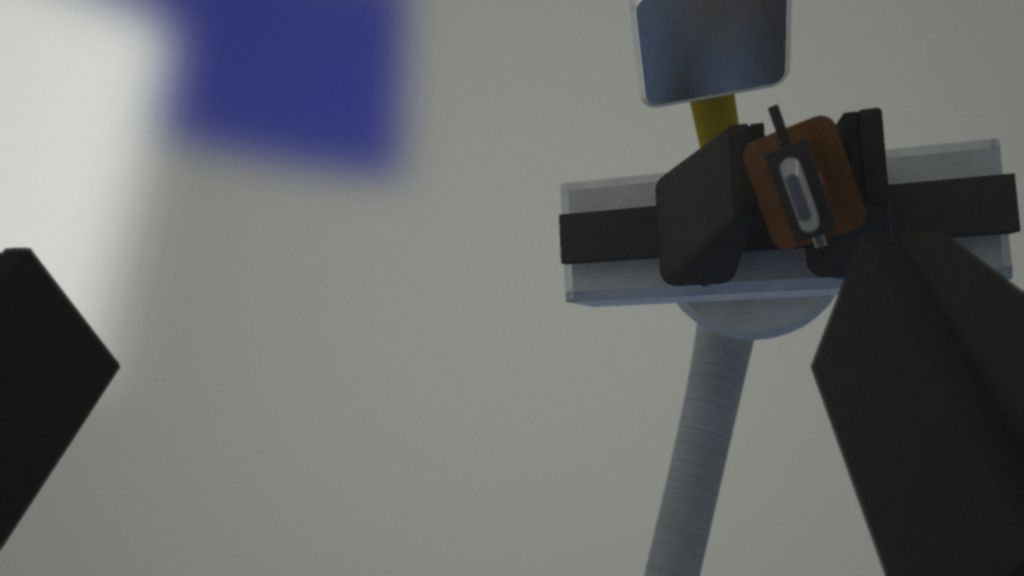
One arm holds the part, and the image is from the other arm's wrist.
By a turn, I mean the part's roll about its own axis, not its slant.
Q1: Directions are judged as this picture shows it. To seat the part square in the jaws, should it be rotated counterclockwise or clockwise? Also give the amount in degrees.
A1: 16° clockwise
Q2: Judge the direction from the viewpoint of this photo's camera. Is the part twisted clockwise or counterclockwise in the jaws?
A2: Counterclockwise
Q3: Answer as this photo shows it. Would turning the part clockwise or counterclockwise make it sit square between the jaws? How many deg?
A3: 16° clockwise
